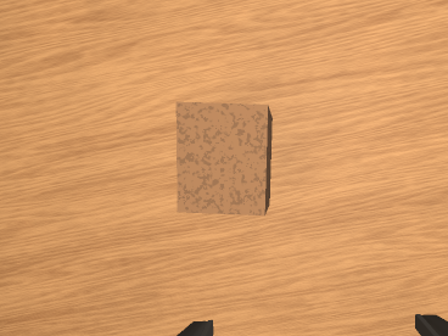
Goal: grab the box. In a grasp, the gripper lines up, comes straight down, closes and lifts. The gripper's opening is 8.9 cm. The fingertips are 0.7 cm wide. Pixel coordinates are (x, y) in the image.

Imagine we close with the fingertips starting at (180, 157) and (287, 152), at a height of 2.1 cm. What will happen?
It's held firmly, and lifts cleanly.
